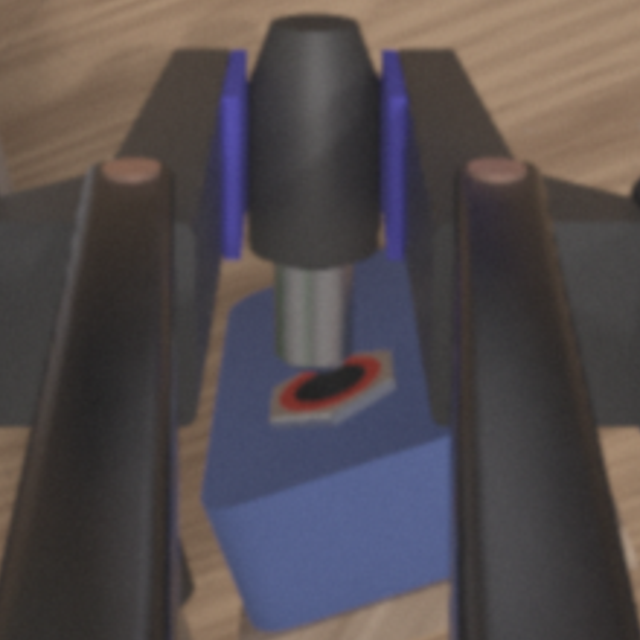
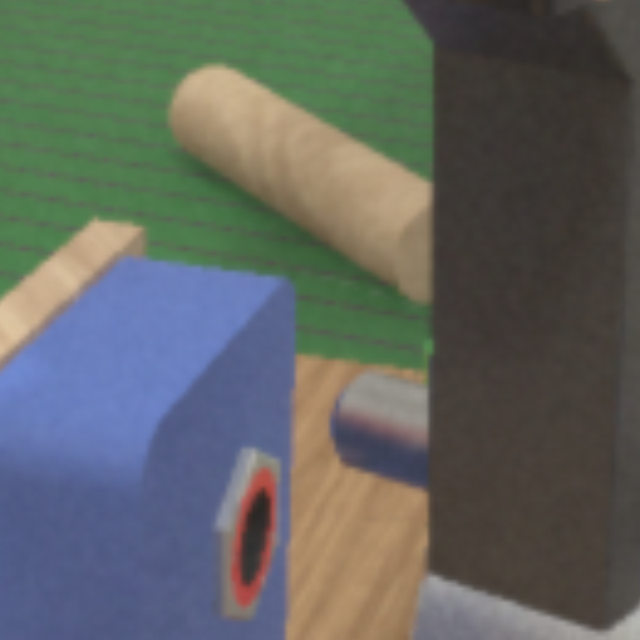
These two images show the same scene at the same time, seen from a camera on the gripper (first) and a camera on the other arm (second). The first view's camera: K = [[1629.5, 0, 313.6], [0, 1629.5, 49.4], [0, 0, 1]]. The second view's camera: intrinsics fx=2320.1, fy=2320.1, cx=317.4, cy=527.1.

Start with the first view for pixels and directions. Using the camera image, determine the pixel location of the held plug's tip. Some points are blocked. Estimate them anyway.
(314, 361)
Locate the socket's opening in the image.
(330, 383)
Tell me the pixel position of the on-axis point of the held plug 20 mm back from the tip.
(314, 193)
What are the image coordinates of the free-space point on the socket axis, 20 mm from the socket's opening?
(274, 237)
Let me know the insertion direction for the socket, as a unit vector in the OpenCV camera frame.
[0.34, 0.92, 0.19]
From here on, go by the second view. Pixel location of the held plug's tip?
(350, 415)
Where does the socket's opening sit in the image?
(254, 537)
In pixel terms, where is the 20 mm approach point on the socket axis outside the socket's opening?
(460, 571)
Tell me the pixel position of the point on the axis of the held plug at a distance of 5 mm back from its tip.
(396, 429)
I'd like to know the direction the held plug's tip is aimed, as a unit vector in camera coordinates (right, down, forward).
[-0.81, -0.27, 0.52]
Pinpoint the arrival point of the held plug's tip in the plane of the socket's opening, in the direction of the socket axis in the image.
(254, 400)
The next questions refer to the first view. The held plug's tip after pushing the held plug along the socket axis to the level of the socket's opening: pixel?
(341, 431)
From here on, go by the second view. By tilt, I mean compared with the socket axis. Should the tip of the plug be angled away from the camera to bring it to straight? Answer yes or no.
no
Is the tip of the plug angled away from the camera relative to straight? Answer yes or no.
yes
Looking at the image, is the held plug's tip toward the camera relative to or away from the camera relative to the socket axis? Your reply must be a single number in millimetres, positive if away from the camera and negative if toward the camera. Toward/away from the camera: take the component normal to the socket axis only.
-7.7
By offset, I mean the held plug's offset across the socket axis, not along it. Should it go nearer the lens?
No
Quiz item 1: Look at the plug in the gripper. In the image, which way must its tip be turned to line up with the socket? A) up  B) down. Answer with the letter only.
B
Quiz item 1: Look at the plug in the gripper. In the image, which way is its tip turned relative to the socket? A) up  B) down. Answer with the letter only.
A
